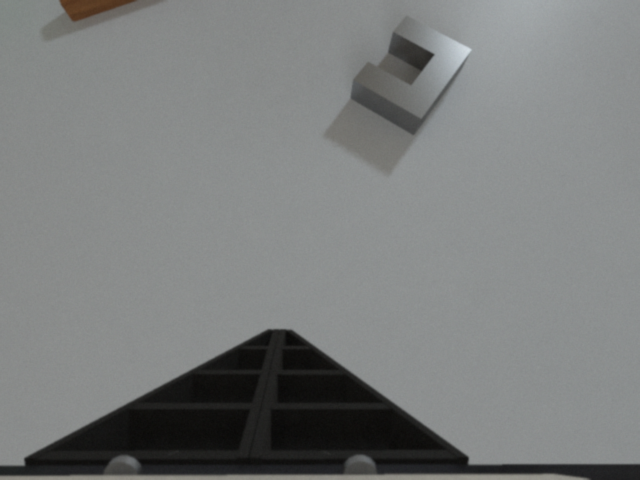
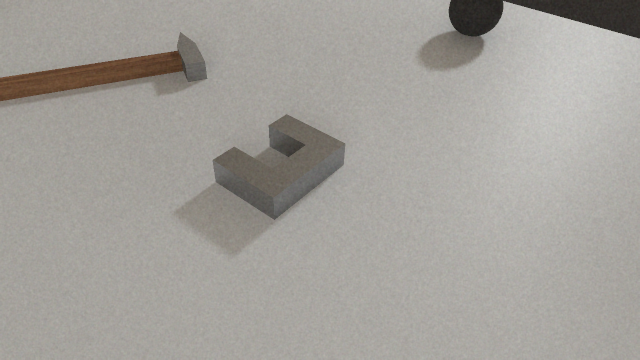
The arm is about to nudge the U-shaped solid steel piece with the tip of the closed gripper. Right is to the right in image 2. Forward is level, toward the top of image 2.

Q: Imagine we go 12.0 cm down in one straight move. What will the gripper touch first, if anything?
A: Nothing
